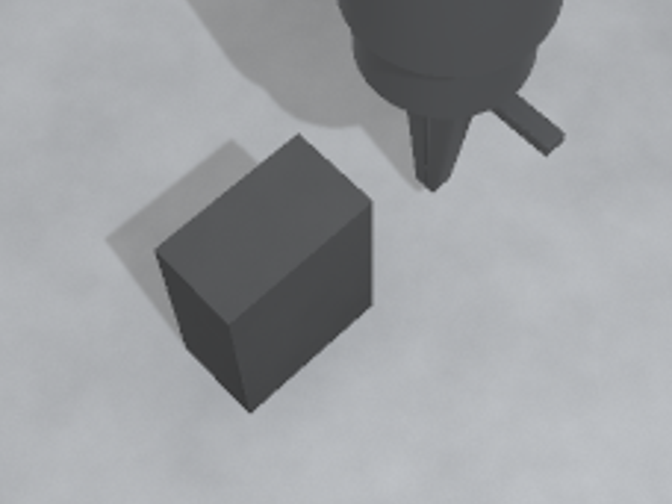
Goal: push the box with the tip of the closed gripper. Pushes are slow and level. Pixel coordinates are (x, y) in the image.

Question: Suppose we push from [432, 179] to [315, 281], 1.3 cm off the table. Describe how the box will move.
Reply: It slides along with almost no turn.
